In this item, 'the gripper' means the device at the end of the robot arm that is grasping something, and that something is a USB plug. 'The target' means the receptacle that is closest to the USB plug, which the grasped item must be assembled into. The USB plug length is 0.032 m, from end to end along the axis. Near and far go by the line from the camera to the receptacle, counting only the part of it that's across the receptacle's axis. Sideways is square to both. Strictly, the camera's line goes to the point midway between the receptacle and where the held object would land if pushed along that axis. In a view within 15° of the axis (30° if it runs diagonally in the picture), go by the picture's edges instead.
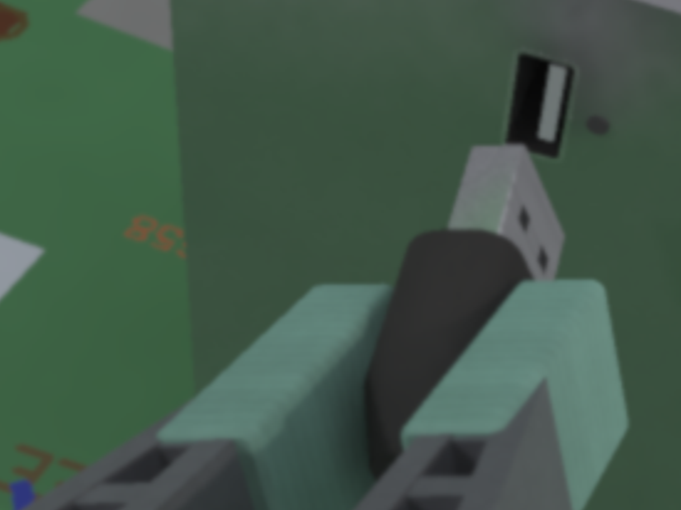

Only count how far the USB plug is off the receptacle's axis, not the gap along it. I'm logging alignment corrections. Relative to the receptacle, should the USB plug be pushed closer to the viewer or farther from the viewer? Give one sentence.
It should be pushed closer to the viewer.
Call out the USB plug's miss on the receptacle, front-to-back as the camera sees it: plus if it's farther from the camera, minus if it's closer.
+3 mm
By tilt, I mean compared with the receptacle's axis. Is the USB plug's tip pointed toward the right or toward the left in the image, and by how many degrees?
Toward the left, 4°
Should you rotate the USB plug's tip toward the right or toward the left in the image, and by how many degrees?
Toward the right, 4°
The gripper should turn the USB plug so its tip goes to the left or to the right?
So the tip goes to the right.
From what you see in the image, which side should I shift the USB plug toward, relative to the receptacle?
The left
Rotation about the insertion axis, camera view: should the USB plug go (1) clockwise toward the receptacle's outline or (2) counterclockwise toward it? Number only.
1
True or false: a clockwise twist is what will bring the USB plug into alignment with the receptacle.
True
